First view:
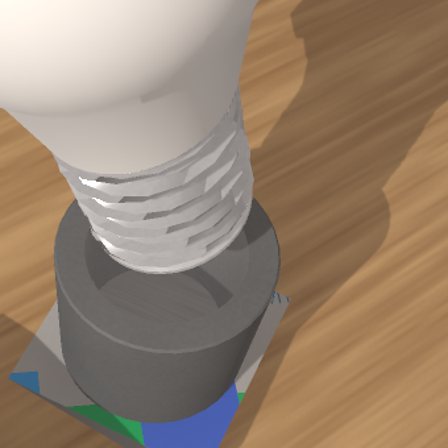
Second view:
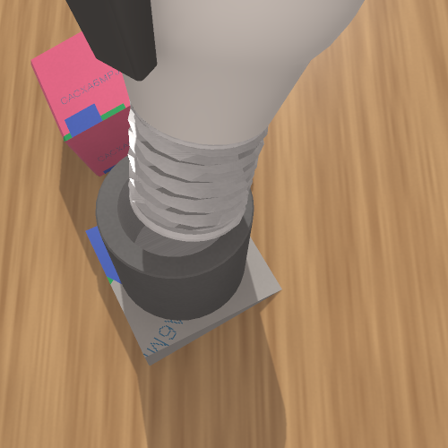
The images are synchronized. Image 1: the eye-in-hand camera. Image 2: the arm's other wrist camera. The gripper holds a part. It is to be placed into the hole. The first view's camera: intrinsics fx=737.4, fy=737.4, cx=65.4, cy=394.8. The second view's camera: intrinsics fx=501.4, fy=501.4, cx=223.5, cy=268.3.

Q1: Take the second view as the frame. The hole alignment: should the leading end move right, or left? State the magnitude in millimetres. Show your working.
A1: Leading end at (187, 199), hole at (175, 204)
Gap along the axis ≈ 6.4 mm
Pushed straight in, it lands at (188, 214)
Its miss has a component of 12.2 px right
Scale that way ≈ 4.34 px/mm
Offset = 12.2 / 4.34 = 2.8 mm
=> 2.8 mm left

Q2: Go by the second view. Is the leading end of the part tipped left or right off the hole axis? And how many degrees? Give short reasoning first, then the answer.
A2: Leading end at (187, 199)
30 mm back along its center line: (205, 76)
If it were straight, that would be at (179, 104)
The difference has a component of 29.5 px right
At about 5.97 px/mm, that's 29.5 / 5.97 = 4.9 mm
Its back end leans asin(4.9 / 30) = 9° that way, so its leading end points left
=> 9° left

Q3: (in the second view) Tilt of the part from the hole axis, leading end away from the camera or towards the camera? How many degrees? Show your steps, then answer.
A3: Leading end at (187, 199)
30 mm back along its center line: (205, 76)
If it were straight, that would be at (179, 104)
The difference has a component of 31.4 px away from the camera
At about 4.69 px/mm, that's 31.4 / 4.69 = 6.7 mm
Its back end leans asin(6.7 / 30) = 13° that way, so its leading end points towards the camera
=> 13° towards

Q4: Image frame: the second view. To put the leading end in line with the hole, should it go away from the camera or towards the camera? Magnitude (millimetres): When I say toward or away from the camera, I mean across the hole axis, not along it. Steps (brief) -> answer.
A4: The second view: leading end at (187, 199), hole at (175, 204)
The first view: leading end at (170, 205), hole at (166, 250)
Let g be the gap along the axis, d the offset away from the second view's camera, and s the offset to the right in the second view
s ≈ 2.8 mm
In the second view it looks 0.8 mm out along the axis: 0.51 g + 0.86 d - 0.02 s = 0.8
In the first view it looks 6.9 mm out along the axis: 0.56 g - 0.65 d + 0.52 s = 6.9
Solving: g = 6.4 mm, d = -2.8 mm
=> 2.8 mm away
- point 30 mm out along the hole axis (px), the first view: (189, 115)
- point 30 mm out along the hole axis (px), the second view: (164, 118)
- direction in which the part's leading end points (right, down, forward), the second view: [-0.16, 0.60, 0.79]
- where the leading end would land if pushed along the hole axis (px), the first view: (167, 229)

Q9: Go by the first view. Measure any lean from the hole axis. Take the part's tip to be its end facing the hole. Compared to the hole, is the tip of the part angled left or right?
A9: Right.

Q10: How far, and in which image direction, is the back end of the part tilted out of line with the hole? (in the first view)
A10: 16° to the left
